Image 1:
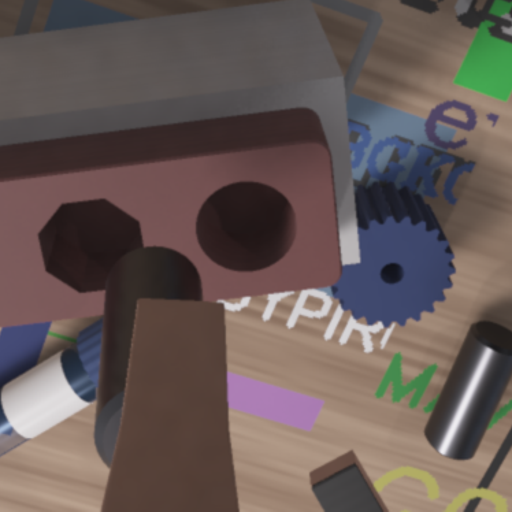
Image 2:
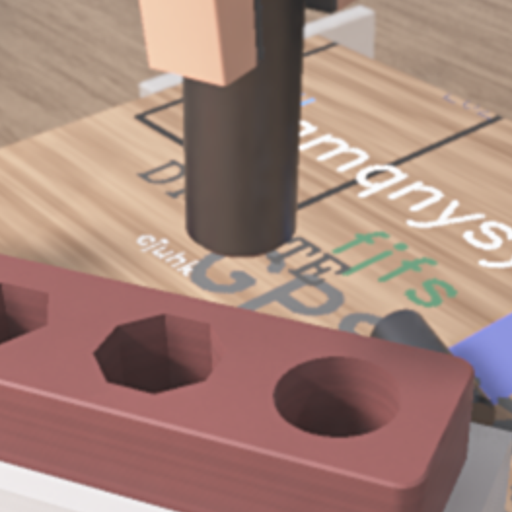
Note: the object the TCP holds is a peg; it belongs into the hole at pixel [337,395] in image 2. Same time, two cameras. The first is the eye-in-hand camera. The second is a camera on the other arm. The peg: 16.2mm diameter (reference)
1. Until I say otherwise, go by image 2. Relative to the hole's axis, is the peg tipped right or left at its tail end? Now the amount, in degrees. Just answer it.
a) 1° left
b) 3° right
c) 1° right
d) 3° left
b
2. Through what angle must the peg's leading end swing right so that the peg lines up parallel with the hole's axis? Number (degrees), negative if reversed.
+3
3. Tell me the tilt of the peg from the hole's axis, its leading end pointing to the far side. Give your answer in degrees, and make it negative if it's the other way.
0
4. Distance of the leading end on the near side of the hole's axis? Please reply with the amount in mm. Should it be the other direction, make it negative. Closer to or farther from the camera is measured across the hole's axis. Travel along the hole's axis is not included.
-9.5
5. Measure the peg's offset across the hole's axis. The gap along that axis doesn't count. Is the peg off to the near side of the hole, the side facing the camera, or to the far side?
far
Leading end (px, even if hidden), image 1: (153, 285)
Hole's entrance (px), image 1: (246, 227)
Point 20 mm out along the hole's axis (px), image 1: (252, 281)
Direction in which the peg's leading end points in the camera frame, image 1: [-0.06, -0.33, 0.94]
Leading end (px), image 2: (240, 232)
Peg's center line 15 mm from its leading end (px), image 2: (241, 140)
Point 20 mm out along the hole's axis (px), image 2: (338, 284)
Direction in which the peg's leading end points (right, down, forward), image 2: [-0.02, 0.80, 0.61]
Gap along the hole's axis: 23.0 mm
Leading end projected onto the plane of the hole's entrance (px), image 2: (246, 358)
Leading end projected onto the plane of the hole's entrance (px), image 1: (158, 222)
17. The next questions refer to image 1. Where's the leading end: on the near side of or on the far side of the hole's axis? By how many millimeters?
1.4 mm to the near side
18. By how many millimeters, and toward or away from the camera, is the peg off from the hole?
1.4 mm toward the camera.
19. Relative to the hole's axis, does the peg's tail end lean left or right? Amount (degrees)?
3° right
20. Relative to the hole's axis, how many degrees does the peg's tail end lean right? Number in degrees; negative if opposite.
+3
